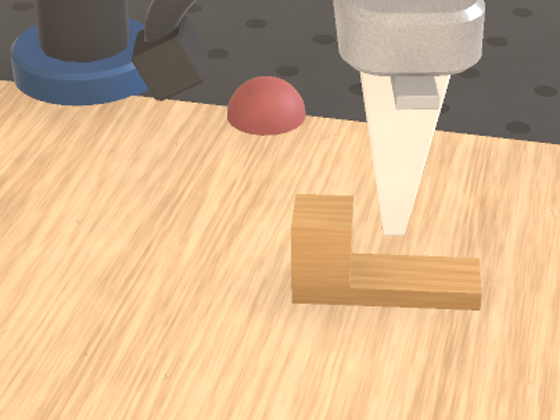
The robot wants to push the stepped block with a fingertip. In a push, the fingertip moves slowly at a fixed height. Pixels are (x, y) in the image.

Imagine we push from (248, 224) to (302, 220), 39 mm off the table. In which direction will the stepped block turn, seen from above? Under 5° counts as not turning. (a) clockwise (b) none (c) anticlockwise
b

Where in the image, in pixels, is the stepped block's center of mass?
(354, 260)

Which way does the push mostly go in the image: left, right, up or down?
right
